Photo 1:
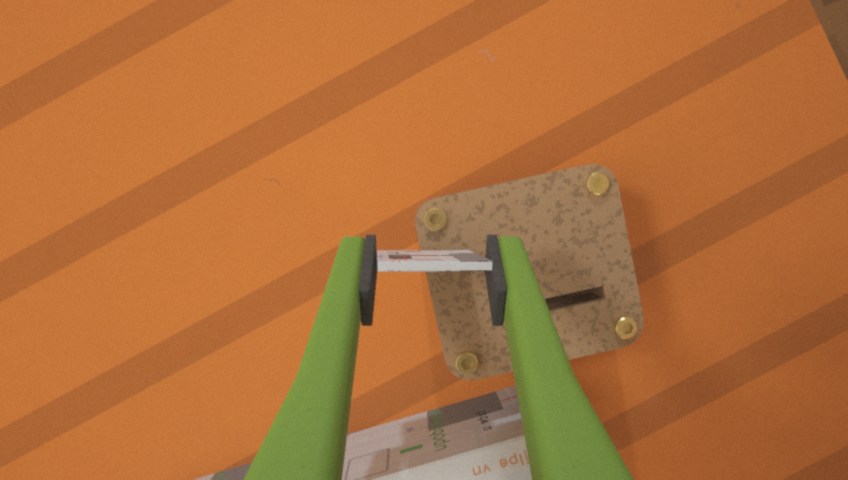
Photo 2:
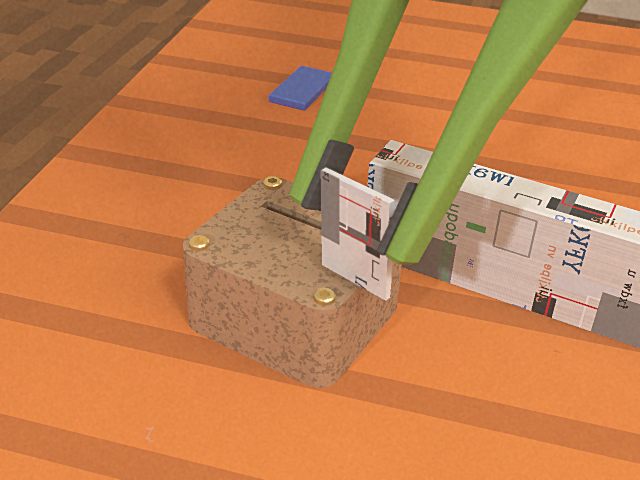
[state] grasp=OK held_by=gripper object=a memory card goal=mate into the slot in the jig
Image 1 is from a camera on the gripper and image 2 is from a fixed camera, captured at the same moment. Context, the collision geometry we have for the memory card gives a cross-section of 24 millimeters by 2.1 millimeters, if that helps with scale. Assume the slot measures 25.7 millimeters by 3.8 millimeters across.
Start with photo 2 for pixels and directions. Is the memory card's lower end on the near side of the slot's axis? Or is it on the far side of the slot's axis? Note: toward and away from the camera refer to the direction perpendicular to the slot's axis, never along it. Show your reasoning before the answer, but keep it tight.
Photo 2: leading end at (355, 281), slot at (297, 216)
Photo 1: leading end at (422, 254), slot at (557, 302)
Let g be the gap along the axis, d the offset away from photo 2's camera, and s the offset to the right in photo 2
s ≈ 18.2 mm
In photo 2 it looks -17.7 mm out along the axis: 0.81 g + 0.58 d - 0.02 s = -17.7
In photo 1 it looks -35.0 mm out along the axis: 0.29 g + 0.93 d - 0.23 s = -35.0
Solving: g = 3.0 mm, d = -34.1 mm
Answer: near side
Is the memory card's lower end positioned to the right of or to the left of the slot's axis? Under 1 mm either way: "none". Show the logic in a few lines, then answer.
Leading end at (355, 281), slot at (297, 216)
Gap along the axis ≈ 3.1 mm
Pushed straight in, it lands at (354, 289)
Its miss has a component of 60.7 px right
Scale that way ≈ 3.34 px/mm
Offset = 60.7 / 3.34 = 18.2 mm
Answer: right
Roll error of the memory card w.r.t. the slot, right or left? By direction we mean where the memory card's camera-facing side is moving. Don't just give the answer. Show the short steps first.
Across its leading end, its midline runs from (324, 263) to (388, 299)
Matched to the slot, that would run from (319, 268) to (393, 294)
So it's rolled about 12° left
Answer: left
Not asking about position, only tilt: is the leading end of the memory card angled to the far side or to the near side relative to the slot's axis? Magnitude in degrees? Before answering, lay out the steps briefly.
If it were straight, the memory card would be seen about 51° from end-on
It's seen about 52° from end-on
Its back end leans 52 - 51 = 1° to the far side, so its leading end points to the near side
Answer: near side, 1°
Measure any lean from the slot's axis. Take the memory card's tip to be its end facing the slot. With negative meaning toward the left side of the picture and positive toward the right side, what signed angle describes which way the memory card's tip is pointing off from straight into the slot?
+3°
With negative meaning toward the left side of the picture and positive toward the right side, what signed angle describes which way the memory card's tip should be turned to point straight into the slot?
-3°
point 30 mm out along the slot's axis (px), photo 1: (591, 326)
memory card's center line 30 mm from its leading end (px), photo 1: (434, 265)
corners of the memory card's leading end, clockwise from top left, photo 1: (376, 250), (468, 250), (468, 258), (376, 258)
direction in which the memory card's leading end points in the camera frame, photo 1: [-0.08, -0.06, 1.00]
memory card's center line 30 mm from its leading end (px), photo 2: (356, 190)
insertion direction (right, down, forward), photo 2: [-0.04, 0.80, 0.60]
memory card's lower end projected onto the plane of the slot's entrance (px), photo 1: (422, 253)
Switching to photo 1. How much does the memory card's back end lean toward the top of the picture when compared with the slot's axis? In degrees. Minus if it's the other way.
1
